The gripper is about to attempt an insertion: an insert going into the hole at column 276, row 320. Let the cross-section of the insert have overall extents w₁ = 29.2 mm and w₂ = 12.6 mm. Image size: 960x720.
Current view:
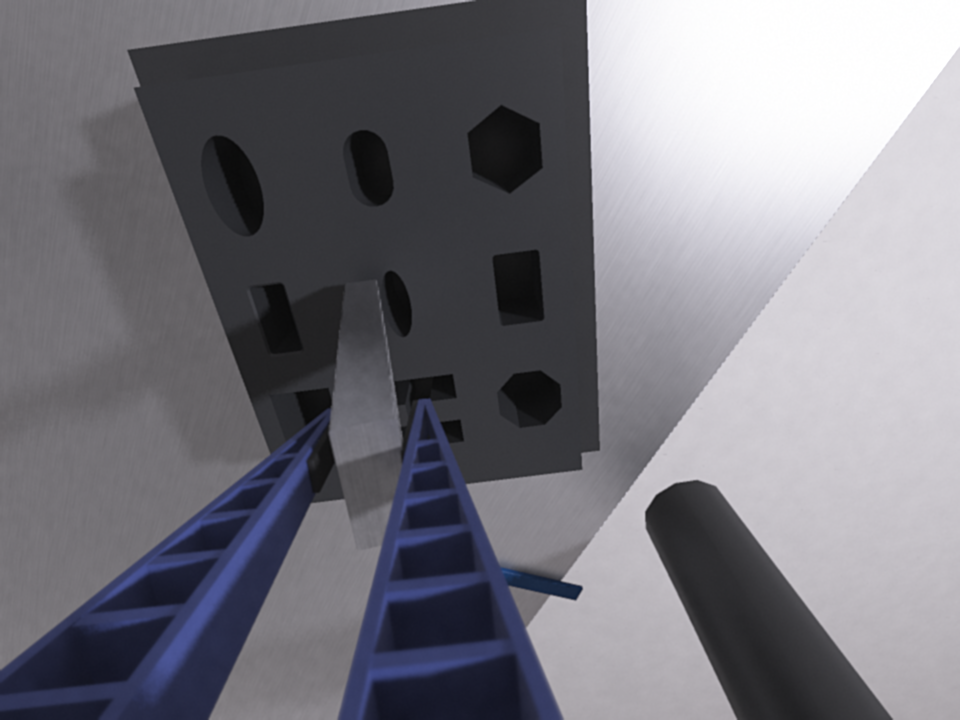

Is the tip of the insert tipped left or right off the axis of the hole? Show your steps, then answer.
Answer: Tip at (367,316)
50 mm back along its center line: (369,363)
If it were straight, that would be at (339,372)
The difference has a component of 30.2 px right
At about 3.21 px/mm, that's 30.2 / 3.21 = 9.4 mm
Its rear end leans asin(9.4 / 50) = 11° that way, so its tip points left
So: Left
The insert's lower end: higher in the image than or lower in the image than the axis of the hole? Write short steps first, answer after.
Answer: Tip at (367,316), hole at (276,320)
Gap along the axis ≈ 10.7 mm
Pushed straight in, it lands at (371,308)
Its miss has a component of 11.5 px up in the image
Scale that way ≈ 2.26 px/mm
Offset = 11.5 / 2.26 = 5.1 mm
So: Higher
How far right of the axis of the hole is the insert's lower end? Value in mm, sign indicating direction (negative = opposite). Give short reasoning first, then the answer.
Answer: Tip at (367,316), hole at (276,320)
Gap along the axis ≈ 10.7 mm
Pushed straight in, it lands at (371,308)
Its miss has a component of 97.0 px right
Scale that way ≈ 2.39 px/mm
Offset = 97.0 / 2.39 = 40.6 mm
So: 40.6
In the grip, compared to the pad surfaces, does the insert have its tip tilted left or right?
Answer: Left
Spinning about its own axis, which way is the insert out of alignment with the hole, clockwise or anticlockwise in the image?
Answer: It's out clockwise.
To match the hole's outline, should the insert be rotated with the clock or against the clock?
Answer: against
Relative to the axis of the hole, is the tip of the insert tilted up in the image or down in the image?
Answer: Down
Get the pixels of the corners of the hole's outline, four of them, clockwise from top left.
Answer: (247,288), (281,283), (302,351), (270,355)
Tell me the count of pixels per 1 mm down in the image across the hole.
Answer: 2.3
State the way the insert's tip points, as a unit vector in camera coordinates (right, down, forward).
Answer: [-0.22, -0.38, 0.90]
